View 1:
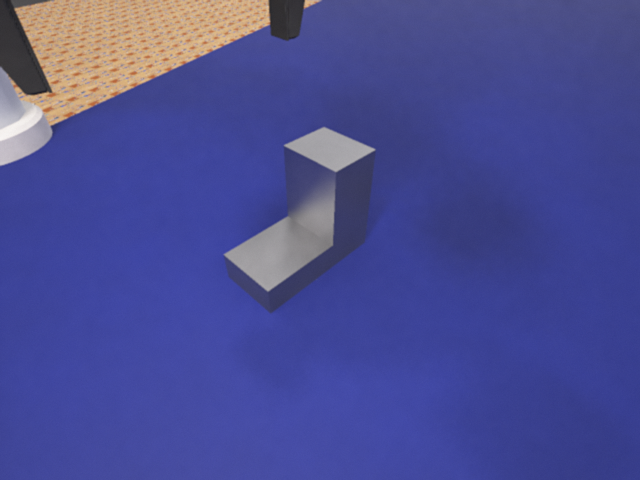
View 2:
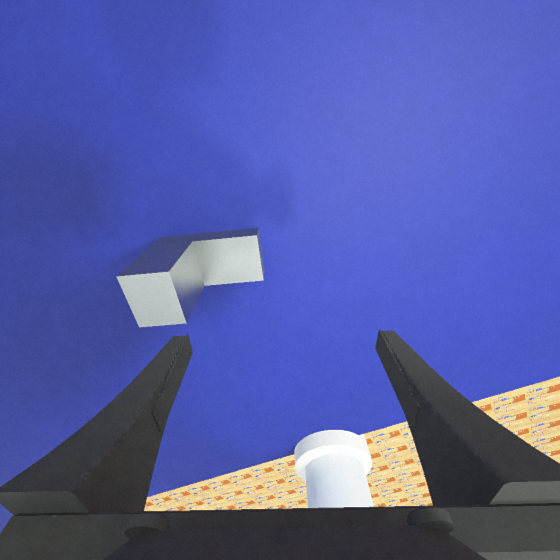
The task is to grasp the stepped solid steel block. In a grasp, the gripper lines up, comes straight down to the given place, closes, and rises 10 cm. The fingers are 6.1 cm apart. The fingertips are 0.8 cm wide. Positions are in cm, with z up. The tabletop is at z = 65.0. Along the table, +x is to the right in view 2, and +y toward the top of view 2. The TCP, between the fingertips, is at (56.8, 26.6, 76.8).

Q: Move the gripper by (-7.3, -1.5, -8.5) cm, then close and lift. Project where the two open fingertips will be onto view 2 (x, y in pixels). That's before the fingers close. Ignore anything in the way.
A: (117, 269) and (213, 266)

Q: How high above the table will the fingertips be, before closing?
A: 3.3 cm

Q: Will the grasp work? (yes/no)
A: yes

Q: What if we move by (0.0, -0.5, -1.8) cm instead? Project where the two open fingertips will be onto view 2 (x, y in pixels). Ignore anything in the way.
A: (205, 322) and (359, 318)

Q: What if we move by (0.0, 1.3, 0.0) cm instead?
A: (184, 311) and (384, 306)

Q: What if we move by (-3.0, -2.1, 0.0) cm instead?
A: (118, 387) and (284, 383)
